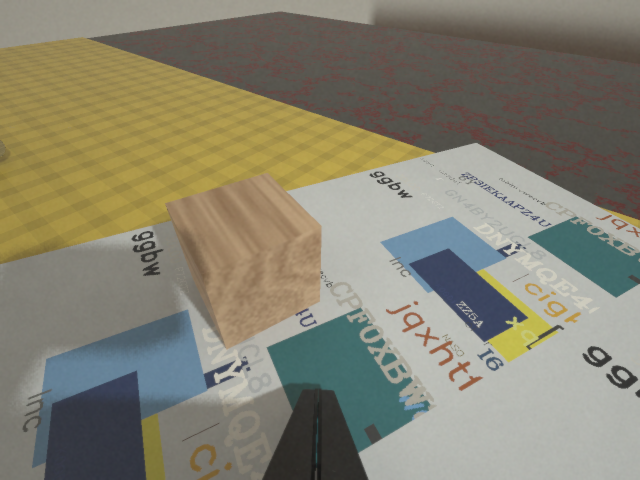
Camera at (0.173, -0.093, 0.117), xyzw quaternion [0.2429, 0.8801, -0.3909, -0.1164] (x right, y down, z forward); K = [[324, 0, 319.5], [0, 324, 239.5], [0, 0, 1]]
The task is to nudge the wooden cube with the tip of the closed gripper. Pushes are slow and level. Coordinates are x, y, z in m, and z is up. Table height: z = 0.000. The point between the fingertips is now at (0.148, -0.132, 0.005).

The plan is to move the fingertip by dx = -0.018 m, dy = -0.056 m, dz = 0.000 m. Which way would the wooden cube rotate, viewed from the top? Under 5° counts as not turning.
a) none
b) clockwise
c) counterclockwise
c

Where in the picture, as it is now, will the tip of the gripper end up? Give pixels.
(290, 269)

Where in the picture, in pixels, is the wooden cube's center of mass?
(248, 256)
